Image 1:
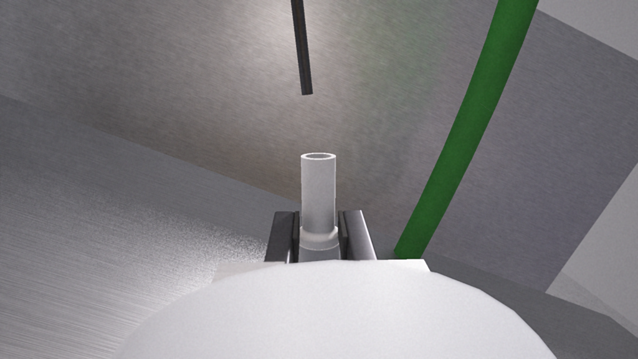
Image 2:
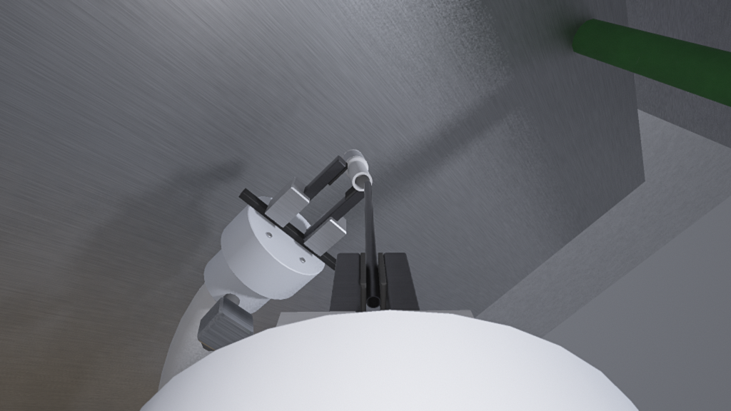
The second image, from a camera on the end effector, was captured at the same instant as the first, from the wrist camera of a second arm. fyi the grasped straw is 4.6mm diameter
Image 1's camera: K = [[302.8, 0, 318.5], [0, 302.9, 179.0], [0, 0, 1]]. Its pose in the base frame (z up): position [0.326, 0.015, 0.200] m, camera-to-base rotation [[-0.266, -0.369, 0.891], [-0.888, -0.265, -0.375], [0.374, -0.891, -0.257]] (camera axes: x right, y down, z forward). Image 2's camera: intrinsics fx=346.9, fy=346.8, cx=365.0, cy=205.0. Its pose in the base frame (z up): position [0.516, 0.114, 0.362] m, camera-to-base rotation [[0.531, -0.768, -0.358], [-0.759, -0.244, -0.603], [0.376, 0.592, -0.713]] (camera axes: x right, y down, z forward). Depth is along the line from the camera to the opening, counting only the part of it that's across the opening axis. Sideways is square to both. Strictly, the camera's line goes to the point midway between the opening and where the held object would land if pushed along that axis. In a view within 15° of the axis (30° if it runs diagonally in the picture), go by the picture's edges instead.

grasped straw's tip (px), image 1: (307, 94)
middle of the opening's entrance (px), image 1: (318, 156)
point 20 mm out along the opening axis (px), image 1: (318, 105)
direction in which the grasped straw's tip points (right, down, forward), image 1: [0.10, 0.93, 0.35]
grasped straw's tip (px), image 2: (367, 184)
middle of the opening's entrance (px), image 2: (362, 181)
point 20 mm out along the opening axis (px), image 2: (366, 191)
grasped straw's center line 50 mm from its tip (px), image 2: (369, 214)
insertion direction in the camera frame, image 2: [-0.14, -0.37, 0.92]
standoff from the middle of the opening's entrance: 24 mm
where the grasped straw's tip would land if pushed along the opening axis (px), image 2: (362, 173)
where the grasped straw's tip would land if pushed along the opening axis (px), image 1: (308, 154)
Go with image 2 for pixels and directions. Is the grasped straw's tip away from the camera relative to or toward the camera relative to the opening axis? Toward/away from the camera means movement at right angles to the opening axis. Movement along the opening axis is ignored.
toward
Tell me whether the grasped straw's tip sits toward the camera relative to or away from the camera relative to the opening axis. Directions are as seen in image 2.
toward
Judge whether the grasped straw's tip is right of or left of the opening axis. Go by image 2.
right
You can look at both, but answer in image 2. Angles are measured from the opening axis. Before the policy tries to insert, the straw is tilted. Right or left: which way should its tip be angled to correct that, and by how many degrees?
Left, 7 degrees
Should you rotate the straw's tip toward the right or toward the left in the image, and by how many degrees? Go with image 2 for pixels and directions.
Toward the left, 7°
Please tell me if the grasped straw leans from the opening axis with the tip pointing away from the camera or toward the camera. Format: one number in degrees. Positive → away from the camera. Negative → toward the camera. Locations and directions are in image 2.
4
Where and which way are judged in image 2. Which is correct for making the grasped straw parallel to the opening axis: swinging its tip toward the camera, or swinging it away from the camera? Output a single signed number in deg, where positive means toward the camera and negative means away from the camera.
4
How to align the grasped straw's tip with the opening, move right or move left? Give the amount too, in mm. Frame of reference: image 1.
right, 4 mm
